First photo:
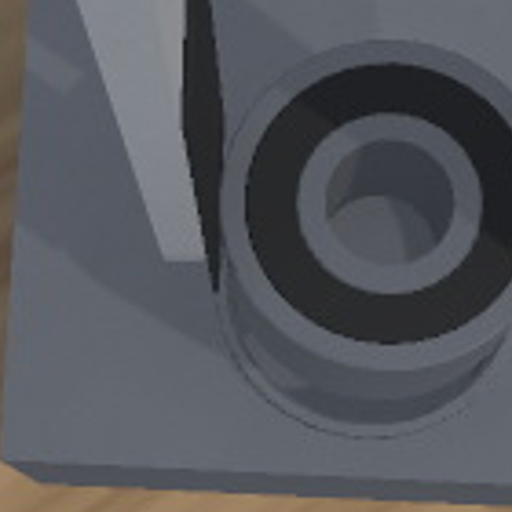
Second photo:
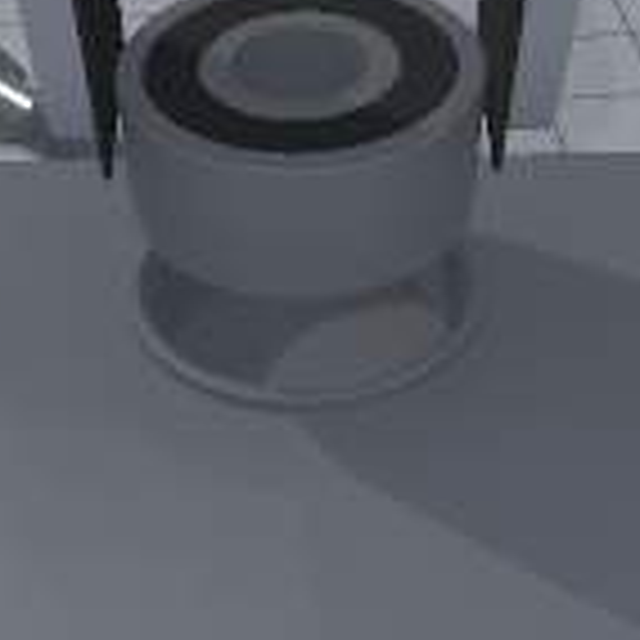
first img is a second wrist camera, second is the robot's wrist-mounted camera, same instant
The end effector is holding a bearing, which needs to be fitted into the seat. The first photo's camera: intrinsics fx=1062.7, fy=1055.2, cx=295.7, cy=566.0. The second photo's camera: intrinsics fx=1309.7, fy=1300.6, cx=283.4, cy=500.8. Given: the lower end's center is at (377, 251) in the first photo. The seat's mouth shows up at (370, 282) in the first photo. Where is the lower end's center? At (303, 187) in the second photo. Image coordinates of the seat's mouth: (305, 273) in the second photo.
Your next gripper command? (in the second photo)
It's lined up and straight, so guide it straight in.
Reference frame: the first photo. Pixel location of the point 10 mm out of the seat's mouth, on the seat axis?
(377, 256)
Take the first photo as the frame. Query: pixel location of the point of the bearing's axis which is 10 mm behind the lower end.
(385, 219)
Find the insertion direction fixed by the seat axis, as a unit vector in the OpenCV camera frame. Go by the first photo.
[-0.01, 0.06, 1.00]
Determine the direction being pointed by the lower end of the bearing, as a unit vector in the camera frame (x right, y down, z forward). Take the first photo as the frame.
[-0.01, 0.06, 1.00]
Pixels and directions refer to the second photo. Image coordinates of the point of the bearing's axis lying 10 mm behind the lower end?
(301, 105)
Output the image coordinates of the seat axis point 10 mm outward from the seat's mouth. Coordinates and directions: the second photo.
(302, 200)
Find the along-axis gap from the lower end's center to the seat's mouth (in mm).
12
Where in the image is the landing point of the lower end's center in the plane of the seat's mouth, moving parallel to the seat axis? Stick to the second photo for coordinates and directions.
(306, 273)
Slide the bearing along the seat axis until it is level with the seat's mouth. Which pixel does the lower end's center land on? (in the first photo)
(369, 282)
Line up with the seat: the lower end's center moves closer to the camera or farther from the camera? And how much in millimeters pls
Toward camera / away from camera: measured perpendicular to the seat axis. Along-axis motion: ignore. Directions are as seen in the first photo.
0 mm
